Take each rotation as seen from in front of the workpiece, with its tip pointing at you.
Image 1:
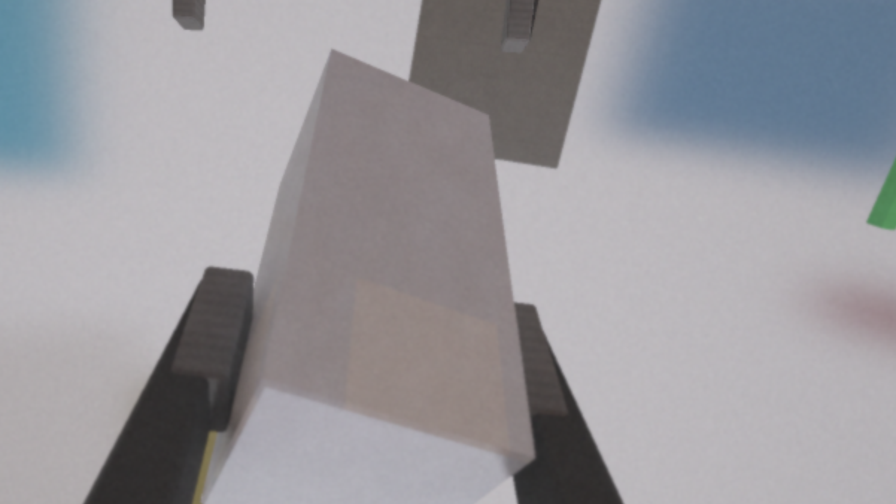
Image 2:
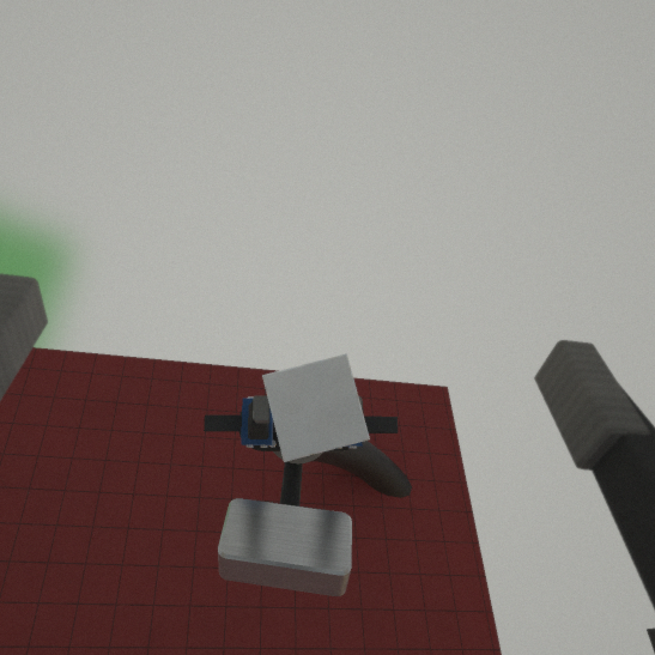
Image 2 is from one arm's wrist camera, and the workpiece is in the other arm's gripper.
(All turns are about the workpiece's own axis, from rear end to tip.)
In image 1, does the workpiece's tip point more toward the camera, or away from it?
Away
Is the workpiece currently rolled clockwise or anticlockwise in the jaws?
Anticlockwise
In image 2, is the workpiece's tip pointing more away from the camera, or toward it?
Toward
